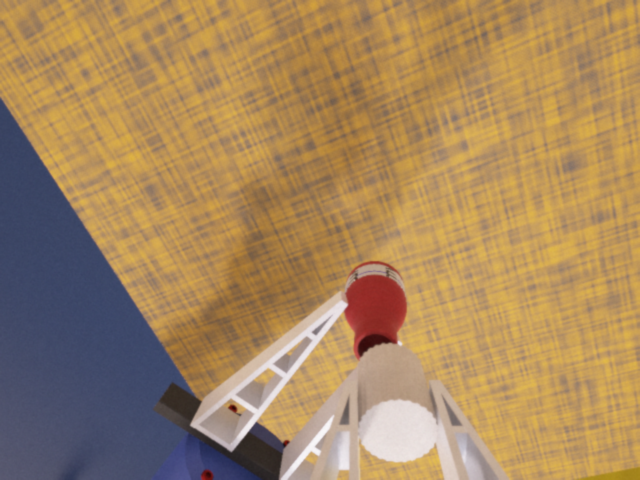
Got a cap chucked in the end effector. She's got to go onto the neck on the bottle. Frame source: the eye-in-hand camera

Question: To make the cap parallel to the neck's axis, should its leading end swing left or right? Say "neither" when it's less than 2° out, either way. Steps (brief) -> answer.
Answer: Leading end at x=389, y=370
20 mm back along its center line: x=395, y=415
If it were straight, that would be at x=392, y=416
The difference has a component of 3.3 px right
At about 3.52 px/mm, that's 3.3 / 3.52 = 0.9 mm
Its rear end leans asin(0.9 / 20) = 3° that way, so its leading end points left
=> Right
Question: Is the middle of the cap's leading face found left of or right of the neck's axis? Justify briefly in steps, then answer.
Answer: Leading end at x=389, y=370, neck at x=375, y=349
Gap along the axis ≈ 5.7 mm
Pushed straight on, it lands at x=388, y=360
Its miss has a component of 12.1 px right
Scale that way ≈ 2.89 px/mm
Offset = 12.1 / 2.89 = 4.2 mm
=> Right
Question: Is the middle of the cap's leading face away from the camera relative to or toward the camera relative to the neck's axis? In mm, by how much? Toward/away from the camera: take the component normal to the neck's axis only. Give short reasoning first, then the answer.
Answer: Leading end at x=389, y=370, neck at x=375, y=349
Gap along the axis ≈ 5.7 mm
Pushed straight on, it lands at x=388, y=360
Its miss has a component of 10.3 px away from the camera
Scale that way ≈ 2.41 px/mm
Offset = 10.3 / 2.41 = 4.3 mm
=> Away, 4.3 mm
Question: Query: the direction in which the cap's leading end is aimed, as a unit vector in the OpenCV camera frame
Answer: [0.08, -0.33, 0.94]
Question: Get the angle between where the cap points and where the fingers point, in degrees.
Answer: 0°
